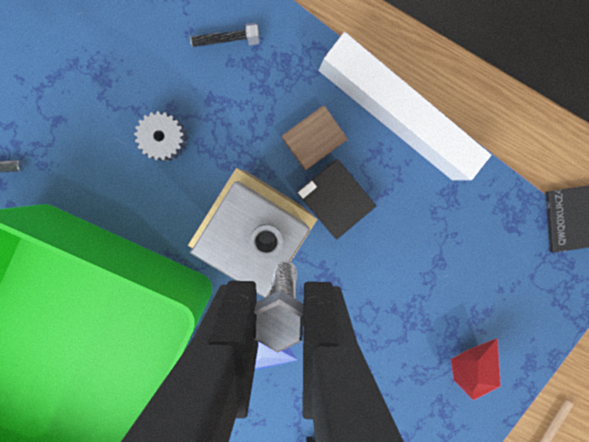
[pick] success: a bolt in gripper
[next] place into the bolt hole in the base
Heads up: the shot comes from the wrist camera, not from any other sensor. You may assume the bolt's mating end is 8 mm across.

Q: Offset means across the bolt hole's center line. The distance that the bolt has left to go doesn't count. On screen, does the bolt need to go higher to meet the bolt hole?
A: Yes
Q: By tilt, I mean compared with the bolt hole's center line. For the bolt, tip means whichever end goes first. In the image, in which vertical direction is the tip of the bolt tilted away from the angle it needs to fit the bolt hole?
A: Up
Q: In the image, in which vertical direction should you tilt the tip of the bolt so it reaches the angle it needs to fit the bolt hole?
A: Down
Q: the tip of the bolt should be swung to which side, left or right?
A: left
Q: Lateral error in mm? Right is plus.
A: 7 mm
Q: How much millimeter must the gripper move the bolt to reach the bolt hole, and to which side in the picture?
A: 7 mm to the left
